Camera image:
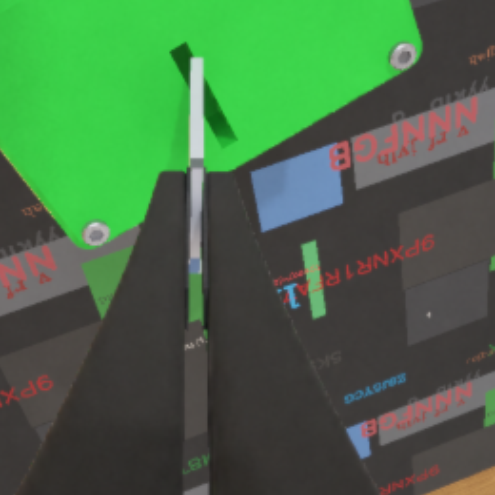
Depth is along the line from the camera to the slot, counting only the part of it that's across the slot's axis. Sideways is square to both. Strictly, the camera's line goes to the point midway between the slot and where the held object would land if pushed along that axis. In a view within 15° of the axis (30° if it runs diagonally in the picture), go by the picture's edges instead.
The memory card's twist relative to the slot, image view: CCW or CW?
CW
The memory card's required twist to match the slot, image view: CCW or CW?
CCW
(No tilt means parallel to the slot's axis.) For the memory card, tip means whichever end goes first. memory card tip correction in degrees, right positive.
-18
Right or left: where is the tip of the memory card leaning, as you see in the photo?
right
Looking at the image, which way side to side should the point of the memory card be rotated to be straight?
Left
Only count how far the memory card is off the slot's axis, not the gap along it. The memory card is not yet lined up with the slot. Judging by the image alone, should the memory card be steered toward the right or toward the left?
Toward the right
